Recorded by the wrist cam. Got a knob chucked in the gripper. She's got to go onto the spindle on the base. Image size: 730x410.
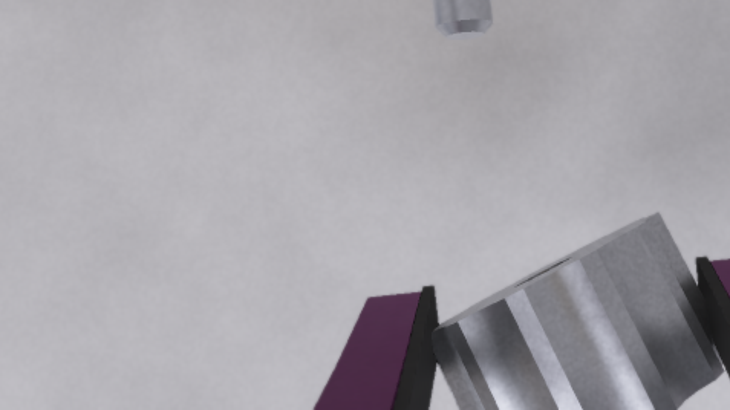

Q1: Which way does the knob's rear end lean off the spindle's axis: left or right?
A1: right
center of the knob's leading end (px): (542, 272)
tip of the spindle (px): (465, 35)
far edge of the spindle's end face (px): (465, 39)
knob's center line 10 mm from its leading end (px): (587, 362)
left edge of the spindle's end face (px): (445, 37)
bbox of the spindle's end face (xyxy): [445, 31, 484, 39]
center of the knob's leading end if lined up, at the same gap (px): (487, 278)
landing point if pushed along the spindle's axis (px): (517, 30)
